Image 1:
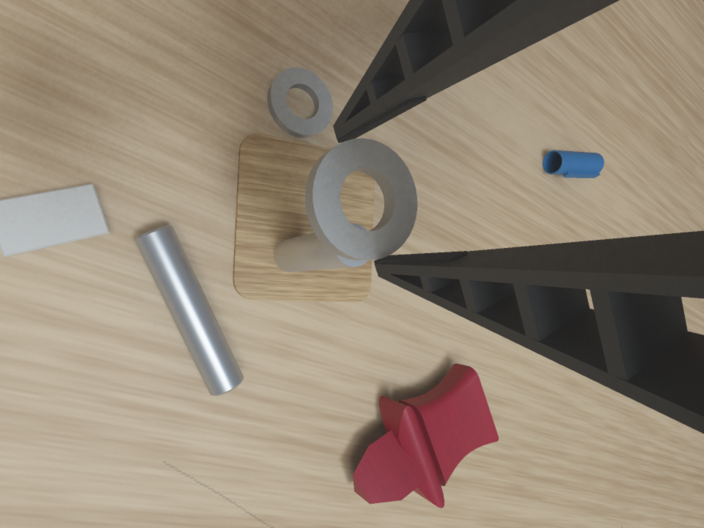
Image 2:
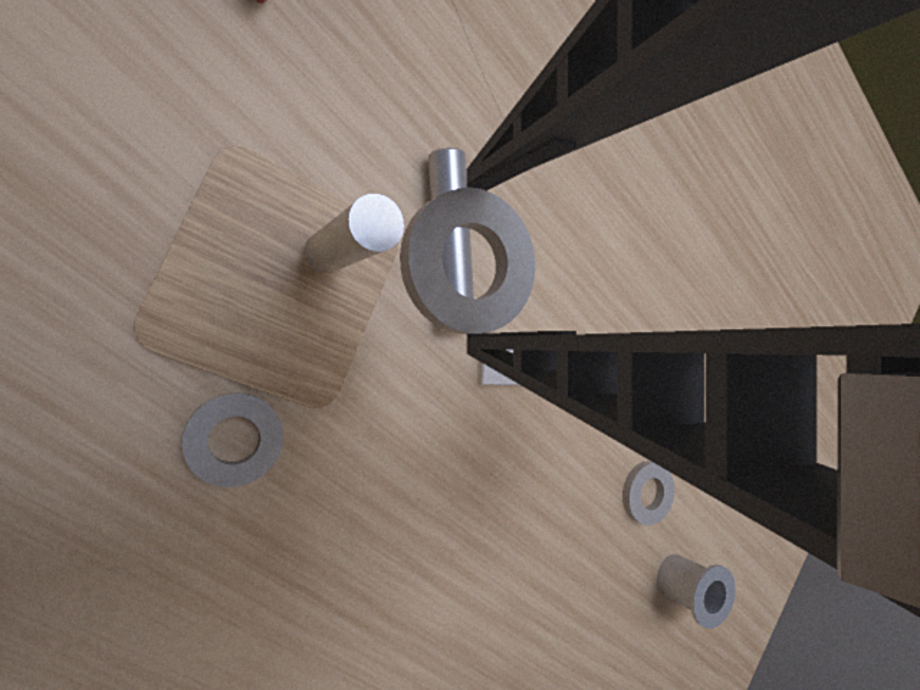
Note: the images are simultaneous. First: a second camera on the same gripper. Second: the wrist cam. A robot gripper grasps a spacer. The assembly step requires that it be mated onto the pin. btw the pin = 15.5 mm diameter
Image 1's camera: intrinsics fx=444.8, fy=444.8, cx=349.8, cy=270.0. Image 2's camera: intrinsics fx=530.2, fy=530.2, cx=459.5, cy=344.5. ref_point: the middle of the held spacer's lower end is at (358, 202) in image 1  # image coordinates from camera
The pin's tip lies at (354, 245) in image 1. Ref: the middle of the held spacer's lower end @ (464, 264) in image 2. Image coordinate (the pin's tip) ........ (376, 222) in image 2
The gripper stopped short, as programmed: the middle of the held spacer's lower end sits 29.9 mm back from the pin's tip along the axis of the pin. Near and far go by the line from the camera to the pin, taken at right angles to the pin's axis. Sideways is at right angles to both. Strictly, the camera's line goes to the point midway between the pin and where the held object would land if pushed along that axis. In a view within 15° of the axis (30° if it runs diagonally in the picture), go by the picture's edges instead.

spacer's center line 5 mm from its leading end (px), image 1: (367, 199)
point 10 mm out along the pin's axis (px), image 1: (369, 242)
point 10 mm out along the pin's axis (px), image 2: (389, 215)
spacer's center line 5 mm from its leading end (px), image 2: (475, 261)
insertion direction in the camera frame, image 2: [-0.45, -0.02, 0.89]
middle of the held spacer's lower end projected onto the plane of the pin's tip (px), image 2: (415, 276)
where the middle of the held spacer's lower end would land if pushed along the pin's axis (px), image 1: (313, 216)
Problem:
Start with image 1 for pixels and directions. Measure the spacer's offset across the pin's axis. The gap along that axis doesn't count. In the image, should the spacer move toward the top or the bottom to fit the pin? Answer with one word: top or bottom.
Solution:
bottom
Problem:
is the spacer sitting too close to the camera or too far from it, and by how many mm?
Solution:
too close to the camera, 13 mm
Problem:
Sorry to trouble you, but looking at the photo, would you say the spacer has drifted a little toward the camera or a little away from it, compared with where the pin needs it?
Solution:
toward
